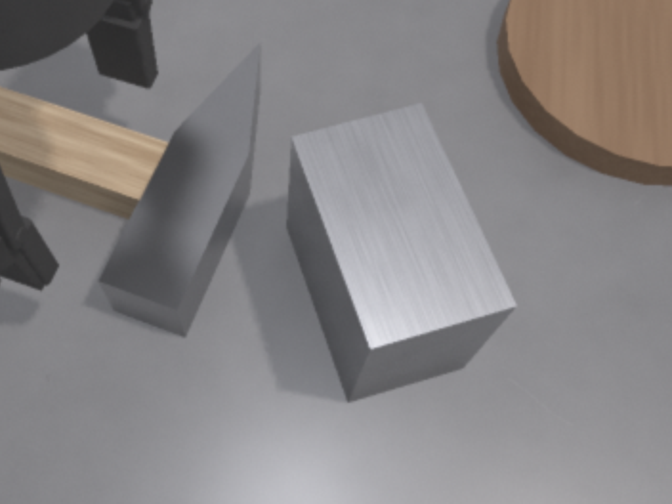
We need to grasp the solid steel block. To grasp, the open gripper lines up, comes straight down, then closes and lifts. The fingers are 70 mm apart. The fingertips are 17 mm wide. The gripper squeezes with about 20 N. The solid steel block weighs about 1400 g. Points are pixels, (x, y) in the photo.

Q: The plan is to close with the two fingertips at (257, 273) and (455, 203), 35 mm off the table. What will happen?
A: It's held firmly, and lifts cleanly.
